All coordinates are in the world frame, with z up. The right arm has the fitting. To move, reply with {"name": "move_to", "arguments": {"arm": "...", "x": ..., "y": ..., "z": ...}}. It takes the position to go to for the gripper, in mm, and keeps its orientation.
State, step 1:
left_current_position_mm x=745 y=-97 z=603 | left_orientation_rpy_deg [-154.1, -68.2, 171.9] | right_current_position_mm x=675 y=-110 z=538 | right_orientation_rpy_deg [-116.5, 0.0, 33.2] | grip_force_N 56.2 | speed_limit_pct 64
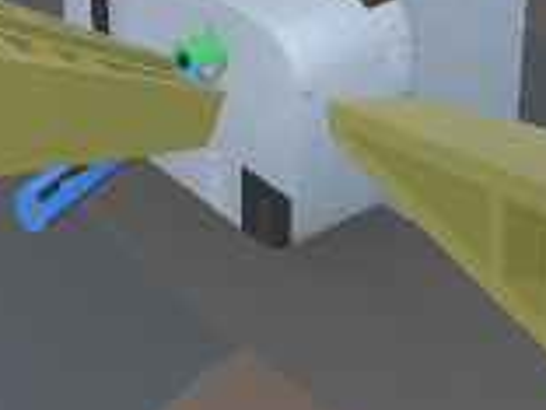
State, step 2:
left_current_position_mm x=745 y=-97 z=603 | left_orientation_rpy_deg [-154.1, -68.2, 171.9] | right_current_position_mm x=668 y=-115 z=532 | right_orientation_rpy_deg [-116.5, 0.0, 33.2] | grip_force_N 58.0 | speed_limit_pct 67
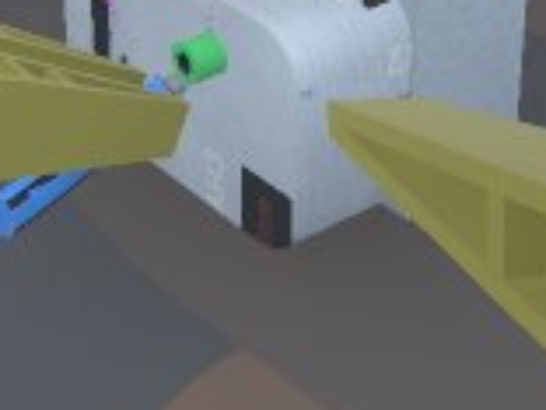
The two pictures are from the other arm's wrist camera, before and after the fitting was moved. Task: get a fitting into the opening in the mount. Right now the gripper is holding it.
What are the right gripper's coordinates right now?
x=668 y=-115 z=532
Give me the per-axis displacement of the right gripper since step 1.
x=-7 y=-5 z=-6
